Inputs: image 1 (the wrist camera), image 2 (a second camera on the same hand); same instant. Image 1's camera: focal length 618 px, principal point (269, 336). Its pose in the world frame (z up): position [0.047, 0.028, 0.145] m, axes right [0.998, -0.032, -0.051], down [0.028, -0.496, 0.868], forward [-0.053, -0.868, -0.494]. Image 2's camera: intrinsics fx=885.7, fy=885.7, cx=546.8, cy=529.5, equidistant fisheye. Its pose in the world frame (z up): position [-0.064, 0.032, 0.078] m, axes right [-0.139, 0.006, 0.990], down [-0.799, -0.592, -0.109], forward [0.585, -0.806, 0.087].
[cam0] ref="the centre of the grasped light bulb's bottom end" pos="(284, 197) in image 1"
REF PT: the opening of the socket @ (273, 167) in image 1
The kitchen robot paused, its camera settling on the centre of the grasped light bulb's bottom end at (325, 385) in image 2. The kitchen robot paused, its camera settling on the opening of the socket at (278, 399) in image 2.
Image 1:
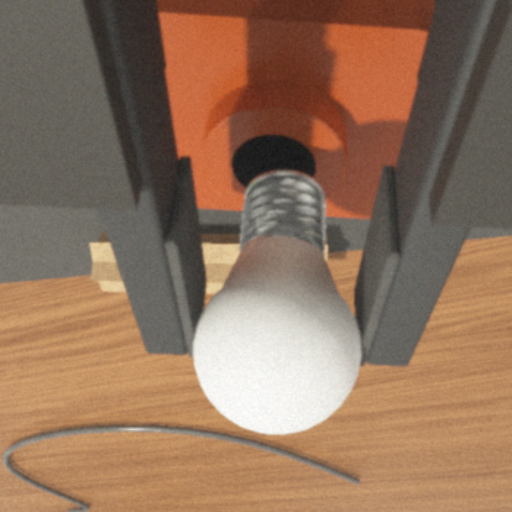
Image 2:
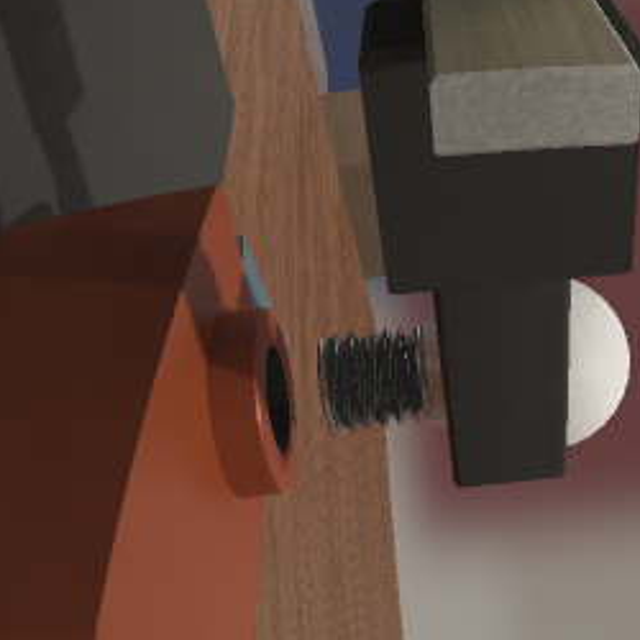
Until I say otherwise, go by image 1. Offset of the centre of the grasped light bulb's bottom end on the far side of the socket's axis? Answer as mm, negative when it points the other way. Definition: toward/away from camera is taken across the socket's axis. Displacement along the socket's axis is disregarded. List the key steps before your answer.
Image 1: leading end at (284, 197), socket at (273, 167)
Image 2: leading end at (325, 385), socket at (278, 399)
Let g be the gap along the axis, d the offset away from image 1's camera, and s the offset to the right in image 1
s ≈ 2.7 mm
In image 1 it looks 5.8 mm out along the axis: 0.71 g + 0.71 d - 0.01 s = 5.8
In image 2 it looks 8.1 mm out along the axis: 0.98 g + 0.13 d + 0.15 s = 8.1
Solving: g = 7.8 mm, d = 0.4 mm
Answer: 0.4

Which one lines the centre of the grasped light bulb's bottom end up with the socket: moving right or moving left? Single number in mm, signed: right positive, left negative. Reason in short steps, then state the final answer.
Leading end at (284, 197), socket at (273, 167)
Gap along the axis ≈ 7.8 mm
Pushed straight in, it lands at (286, 169)
Its miss has a component of 12.7 px right
Scale that way ≈ 4.74 px/mm
Offset = 12.7 / 4.74 = 2.7 mm
Answer: -2.7

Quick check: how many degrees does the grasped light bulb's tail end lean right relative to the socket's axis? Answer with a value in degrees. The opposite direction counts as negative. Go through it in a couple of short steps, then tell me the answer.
Leading end at (284, 197)
50 mm back along its center line: (273, 426)
If it were straight, that would be at (273, 426)
The difference has a component of 0.0 px left
At about 6.06 px/mm, that's 0.0 / 6.06 = 0.0 mm
Its tail end leans asin(0.0 / 50) = 0° that way
Answer: 0
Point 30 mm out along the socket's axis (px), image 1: (266, 285)
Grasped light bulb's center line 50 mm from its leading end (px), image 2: (626, 354)
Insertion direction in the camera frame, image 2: [-0.99, 0.11, -0.09]
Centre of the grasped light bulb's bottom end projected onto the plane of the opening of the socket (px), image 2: (280, 390)
